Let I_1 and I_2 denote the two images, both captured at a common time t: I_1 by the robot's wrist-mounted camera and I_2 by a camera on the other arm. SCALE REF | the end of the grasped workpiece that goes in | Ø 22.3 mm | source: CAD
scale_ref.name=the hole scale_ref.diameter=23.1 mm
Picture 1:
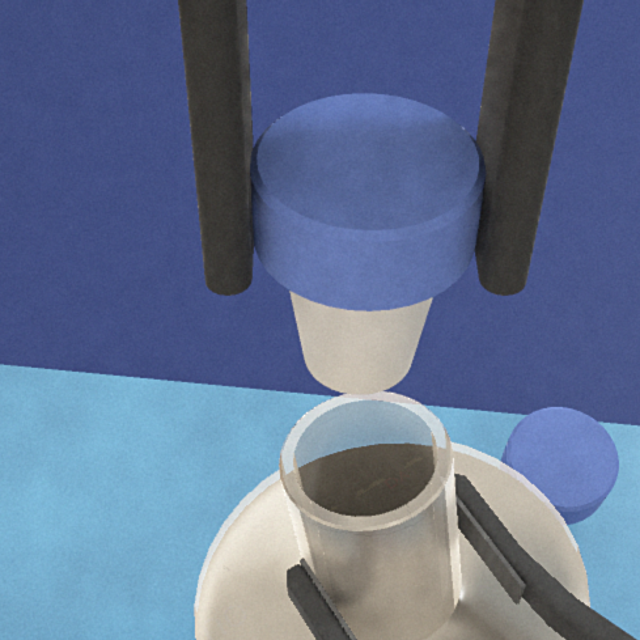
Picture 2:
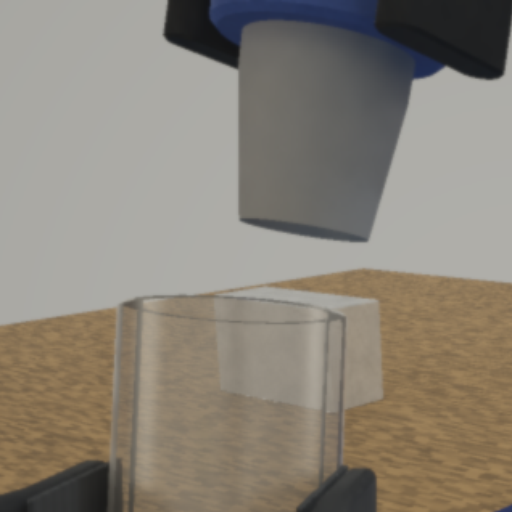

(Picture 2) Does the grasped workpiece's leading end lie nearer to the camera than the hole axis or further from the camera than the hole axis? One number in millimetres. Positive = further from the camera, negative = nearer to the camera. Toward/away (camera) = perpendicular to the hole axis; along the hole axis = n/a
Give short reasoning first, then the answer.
Picture 2: tip at (304, 230), hole at (235, 310)
Picture 1: tip at (358, 353), hole at (364, 455)
Let g be the gap along the axis, d the offset away from picture 2's camera, and s the offset to the right in picture 2
s ≈ 8.2 mm
In picture 2 it looks 11.1 mm out along the axis: 0.99 g - 0.12 d = 11.1
In picture 1 it looks 16.0 mm out along the axis: 0.61 g + 0.61 d + 0.51 s = 16.0
Solving: g = 12.1 mm, d = 7.3 mm
Answer: 7.3
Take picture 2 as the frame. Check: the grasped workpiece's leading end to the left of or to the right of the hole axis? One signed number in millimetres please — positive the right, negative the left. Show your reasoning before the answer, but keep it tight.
Tip at (304, 230), hole at (235, 310)
Gap along the axis ≈ 12.1 mm
Pushed straight in, it lands at (300, 321)
Its miss has a component of 65.8 px to the right
Scale that way ≈ 8.01 px/mm
Offset = 65.8 / 8.01 = 8.2 mm
Answer: 8.2
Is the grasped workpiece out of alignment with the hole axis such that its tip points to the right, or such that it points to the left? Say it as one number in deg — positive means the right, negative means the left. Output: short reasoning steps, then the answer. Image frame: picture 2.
Tip at (304, 230)
30 mm back along its center line: (336, 5)
If it were straight, that would be at (313, 9)
The difference has a component of 22.0 px to the right
At about 7.69 px/mm, that's 22.0 / 7.69 = 2.9 mm
Its tail end leans asin(2.9 / 30) = 6° that way, so its tip points to the left
Answer: -6
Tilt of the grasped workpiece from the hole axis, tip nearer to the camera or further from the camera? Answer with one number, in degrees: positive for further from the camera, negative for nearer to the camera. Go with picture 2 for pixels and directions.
6
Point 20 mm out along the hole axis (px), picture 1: (351, 372)
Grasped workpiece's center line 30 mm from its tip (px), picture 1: (365, 205)
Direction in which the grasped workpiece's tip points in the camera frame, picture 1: [0.00, 0.68, 0.74]
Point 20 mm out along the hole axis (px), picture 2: (242, 152)
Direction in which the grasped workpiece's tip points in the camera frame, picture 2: [-0.14, 0.99, 0.02]
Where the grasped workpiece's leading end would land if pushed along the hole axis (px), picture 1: (365, 402)
